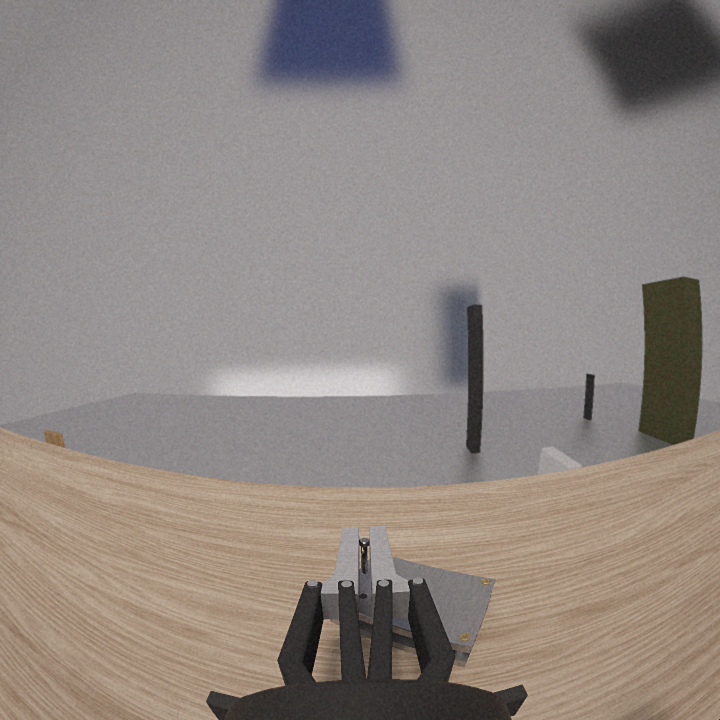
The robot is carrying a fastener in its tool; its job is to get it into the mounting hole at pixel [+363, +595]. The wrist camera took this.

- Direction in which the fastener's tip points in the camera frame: [0.01, 1.00, 0.01]
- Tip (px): (364, 572)
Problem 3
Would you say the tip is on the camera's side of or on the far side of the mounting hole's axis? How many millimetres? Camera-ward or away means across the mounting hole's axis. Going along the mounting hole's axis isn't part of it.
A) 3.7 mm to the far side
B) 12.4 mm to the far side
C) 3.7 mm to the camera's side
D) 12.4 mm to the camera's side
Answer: B
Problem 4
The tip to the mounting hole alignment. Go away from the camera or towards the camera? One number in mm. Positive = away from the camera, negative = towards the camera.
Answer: -12.4
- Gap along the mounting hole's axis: 9.6 mm
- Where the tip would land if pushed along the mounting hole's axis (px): (364, 582)
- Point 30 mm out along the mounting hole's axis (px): (362, 560)
